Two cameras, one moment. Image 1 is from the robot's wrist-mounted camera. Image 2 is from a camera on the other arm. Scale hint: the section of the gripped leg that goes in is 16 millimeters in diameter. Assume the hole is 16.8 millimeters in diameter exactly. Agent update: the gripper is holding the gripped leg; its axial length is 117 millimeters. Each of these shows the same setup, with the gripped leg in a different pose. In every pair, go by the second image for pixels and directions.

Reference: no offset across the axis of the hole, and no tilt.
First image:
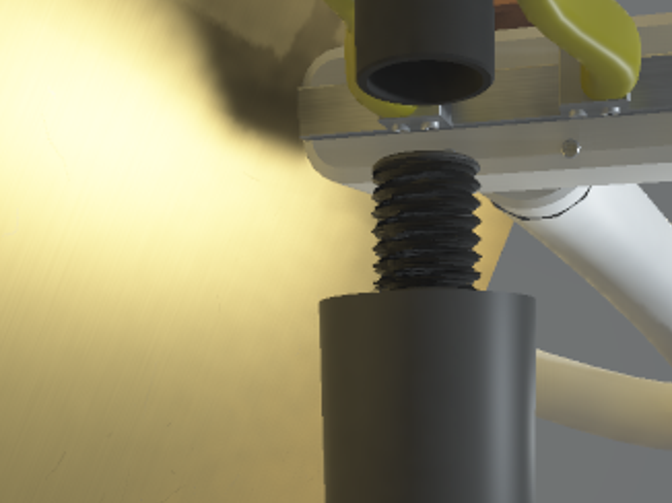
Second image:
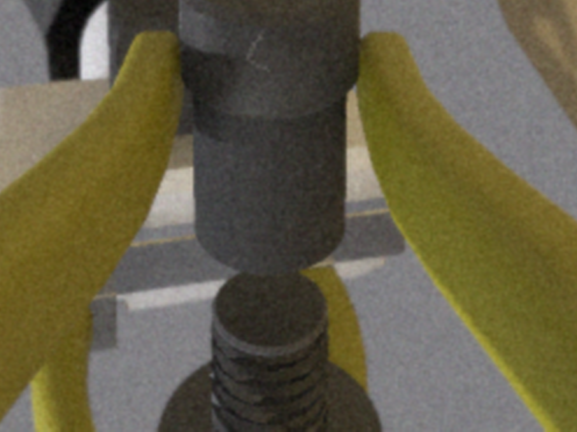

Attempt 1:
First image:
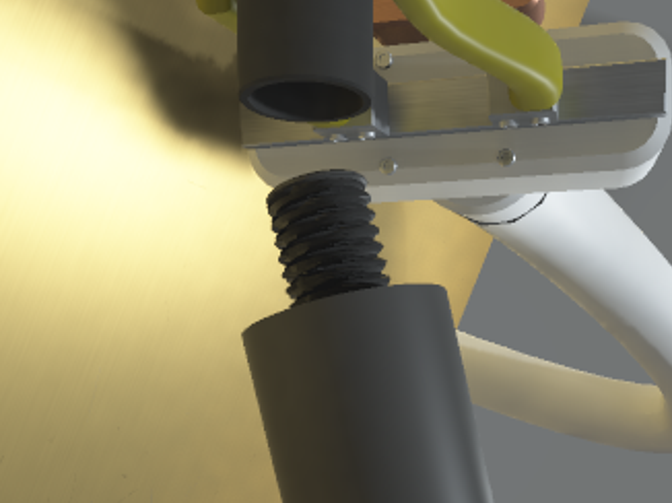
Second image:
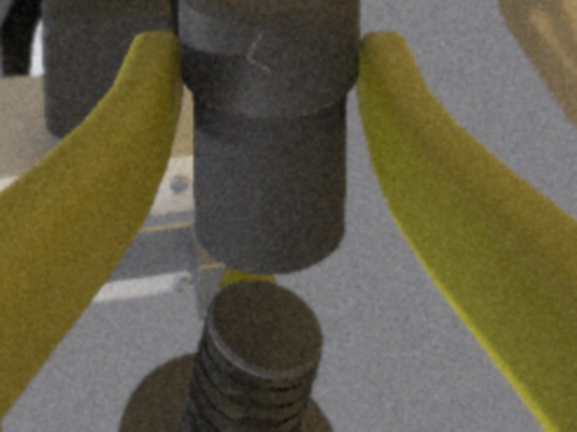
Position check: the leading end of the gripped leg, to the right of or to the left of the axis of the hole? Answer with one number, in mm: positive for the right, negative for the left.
0
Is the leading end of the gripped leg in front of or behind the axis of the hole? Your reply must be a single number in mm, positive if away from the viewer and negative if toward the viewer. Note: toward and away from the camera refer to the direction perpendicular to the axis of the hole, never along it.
-3
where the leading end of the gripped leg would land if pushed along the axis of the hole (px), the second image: [266, 236]

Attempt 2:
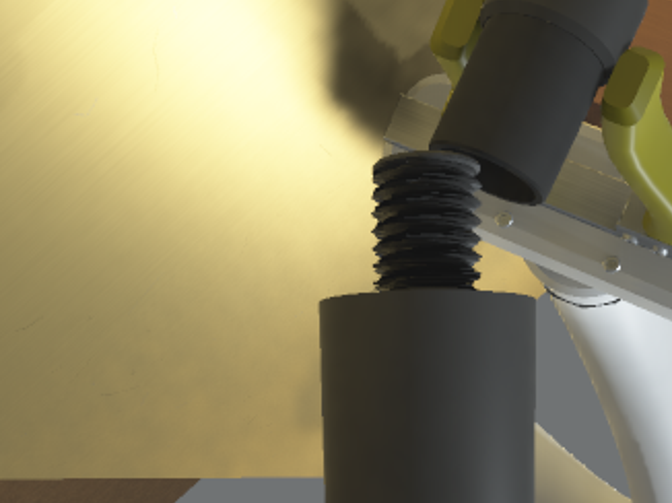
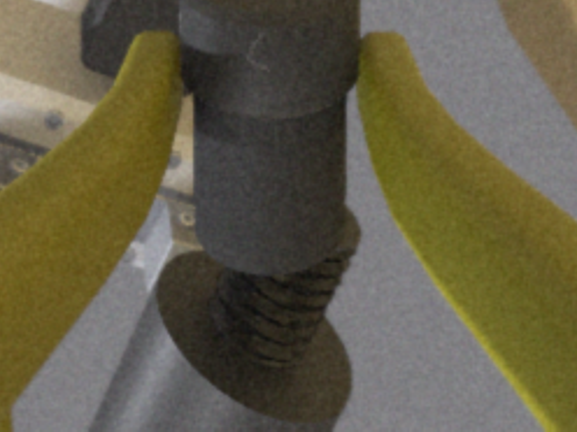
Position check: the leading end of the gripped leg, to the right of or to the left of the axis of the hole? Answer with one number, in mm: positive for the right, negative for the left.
6
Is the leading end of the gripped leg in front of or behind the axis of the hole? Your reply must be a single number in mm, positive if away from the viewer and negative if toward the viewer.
10
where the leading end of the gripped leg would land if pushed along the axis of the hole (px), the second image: [314, 177]

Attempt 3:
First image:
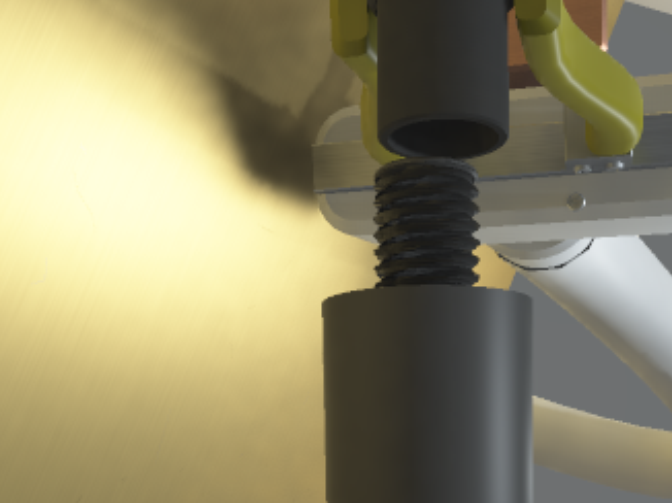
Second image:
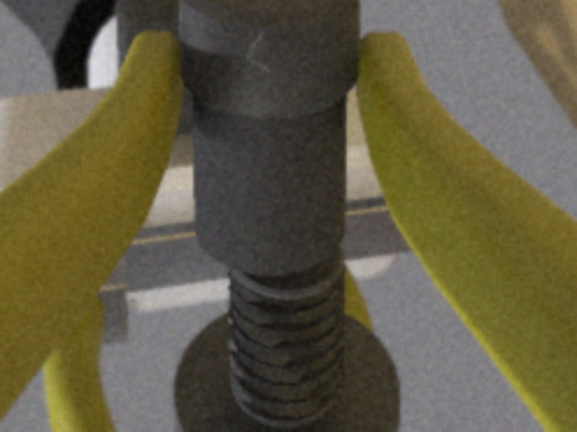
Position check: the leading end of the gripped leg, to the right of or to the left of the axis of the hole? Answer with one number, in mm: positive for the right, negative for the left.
2
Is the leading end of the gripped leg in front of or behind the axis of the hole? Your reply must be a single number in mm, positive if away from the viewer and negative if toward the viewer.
2
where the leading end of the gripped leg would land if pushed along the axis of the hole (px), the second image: [287, 213]
